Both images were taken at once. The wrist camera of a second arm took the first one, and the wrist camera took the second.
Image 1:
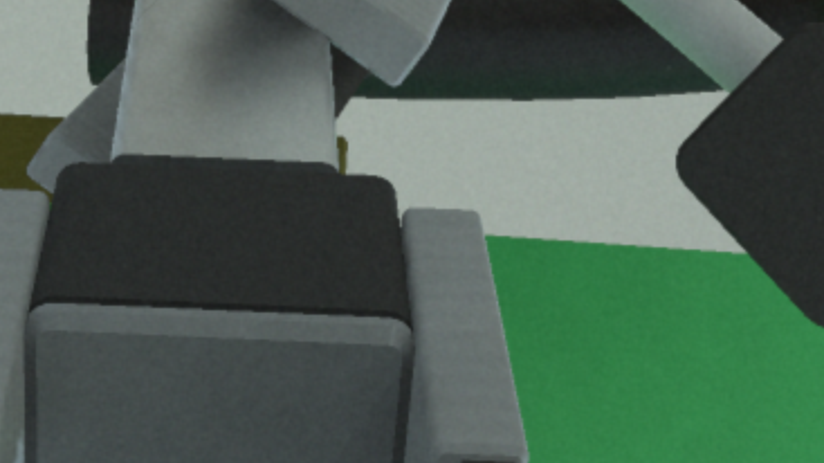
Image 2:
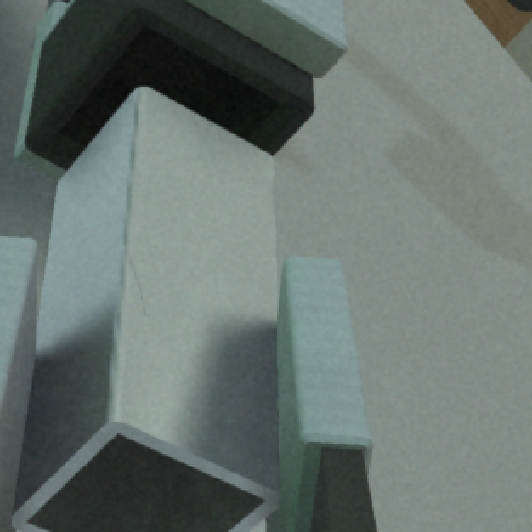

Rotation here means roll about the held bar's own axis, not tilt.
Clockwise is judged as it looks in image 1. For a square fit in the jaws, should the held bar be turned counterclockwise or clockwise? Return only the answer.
clockwise
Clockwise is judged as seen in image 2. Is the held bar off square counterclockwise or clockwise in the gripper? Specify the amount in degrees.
30.7 degrees clockwise
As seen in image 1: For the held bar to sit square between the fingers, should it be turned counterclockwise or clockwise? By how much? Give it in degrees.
30.7 degrees clockwise
